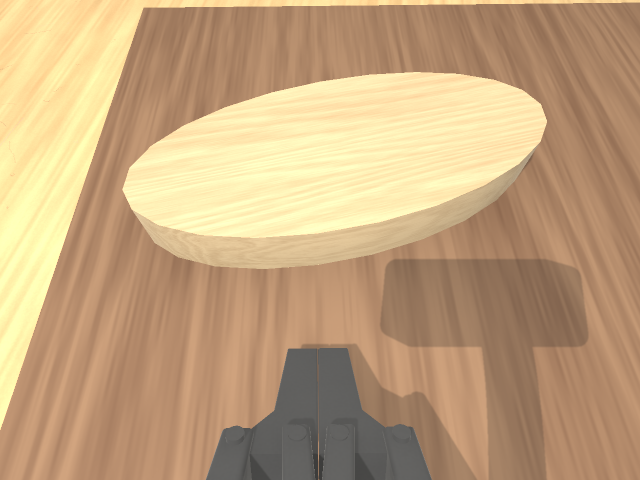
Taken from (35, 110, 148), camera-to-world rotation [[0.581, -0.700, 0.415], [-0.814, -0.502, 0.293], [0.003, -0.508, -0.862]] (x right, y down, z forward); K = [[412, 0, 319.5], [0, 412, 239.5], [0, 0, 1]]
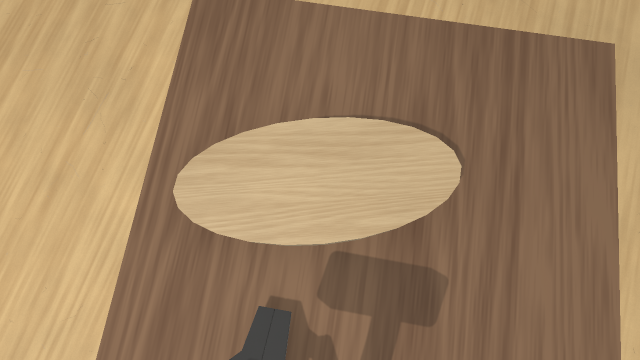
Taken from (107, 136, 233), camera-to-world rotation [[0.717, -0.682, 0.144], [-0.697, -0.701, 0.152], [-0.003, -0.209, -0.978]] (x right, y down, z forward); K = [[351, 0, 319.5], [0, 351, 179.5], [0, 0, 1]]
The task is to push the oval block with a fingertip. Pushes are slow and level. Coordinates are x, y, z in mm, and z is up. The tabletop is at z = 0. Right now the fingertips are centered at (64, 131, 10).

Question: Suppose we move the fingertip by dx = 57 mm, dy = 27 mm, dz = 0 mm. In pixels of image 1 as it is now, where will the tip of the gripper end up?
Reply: (346, 206)

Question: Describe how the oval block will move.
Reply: It slides along with almost no turn.
